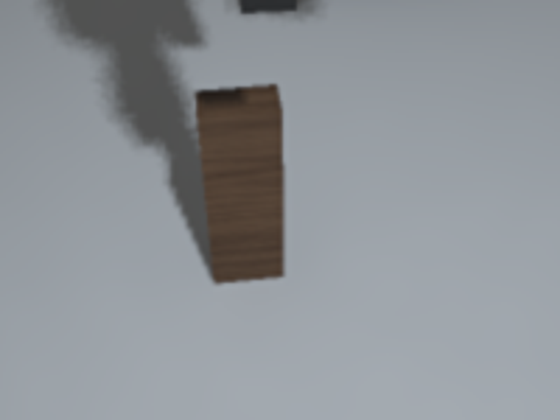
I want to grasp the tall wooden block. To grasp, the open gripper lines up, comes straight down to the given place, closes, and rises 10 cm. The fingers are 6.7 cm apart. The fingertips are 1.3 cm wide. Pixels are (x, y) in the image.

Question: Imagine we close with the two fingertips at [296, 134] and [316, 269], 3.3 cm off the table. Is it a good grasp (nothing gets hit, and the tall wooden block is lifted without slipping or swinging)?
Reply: No.
